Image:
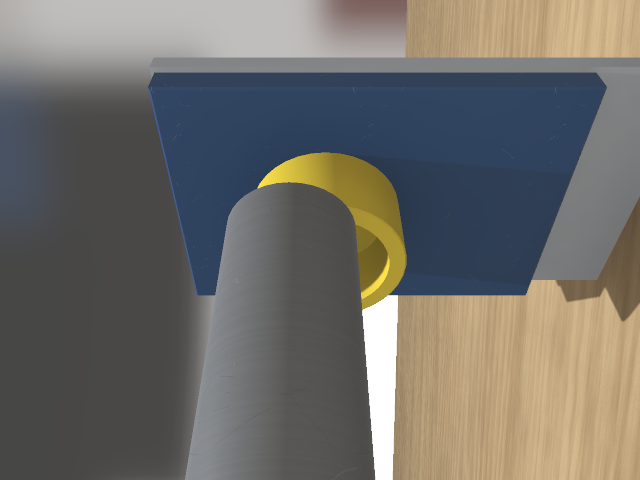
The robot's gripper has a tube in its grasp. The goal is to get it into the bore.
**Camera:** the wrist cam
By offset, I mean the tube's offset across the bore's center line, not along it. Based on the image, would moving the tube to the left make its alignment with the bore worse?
Yes

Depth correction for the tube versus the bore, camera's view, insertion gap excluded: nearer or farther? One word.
farther

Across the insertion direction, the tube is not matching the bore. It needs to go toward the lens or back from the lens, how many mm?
Back from the lens, 22 mm.
